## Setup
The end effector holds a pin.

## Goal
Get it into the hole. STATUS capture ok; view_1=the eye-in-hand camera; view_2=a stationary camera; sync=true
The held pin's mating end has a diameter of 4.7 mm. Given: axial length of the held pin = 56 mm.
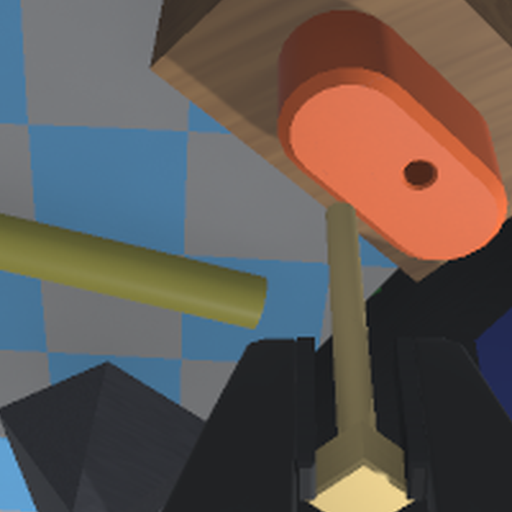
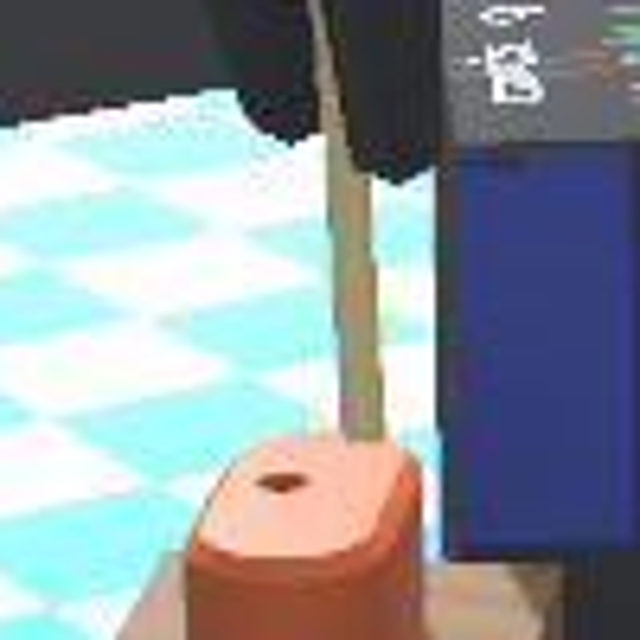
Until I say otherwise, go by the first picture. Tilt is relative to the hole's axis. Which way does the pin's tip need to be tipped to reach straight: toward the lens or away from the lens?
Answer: Toward the lens, by 2°.

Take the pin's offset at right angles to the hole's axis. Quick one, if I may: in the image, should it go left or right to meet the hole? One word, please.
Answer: right
